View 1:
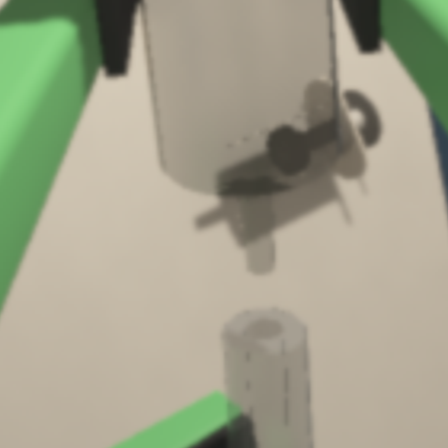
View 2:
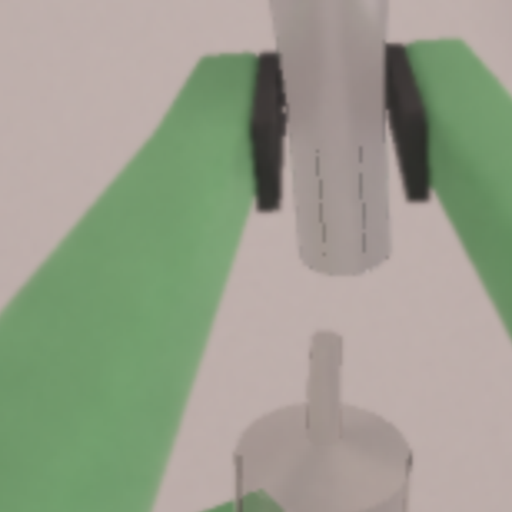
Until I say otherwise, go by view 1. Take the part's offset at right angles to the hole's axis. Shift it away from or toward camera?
Away
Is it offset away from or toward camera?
Toward
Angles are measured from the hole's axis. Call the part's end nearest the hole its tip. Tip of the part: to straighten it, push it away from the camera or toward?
Toward
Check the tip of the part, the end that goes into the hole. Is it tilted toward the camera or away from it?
Away from it
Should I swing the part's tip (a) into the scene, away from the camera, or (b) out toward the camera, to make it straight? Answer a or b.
b
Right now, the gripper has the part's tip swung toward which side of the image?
Right
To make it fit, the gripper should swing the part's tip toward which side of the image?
Left
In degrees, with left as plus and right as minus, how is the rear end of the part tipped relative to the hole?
+2°
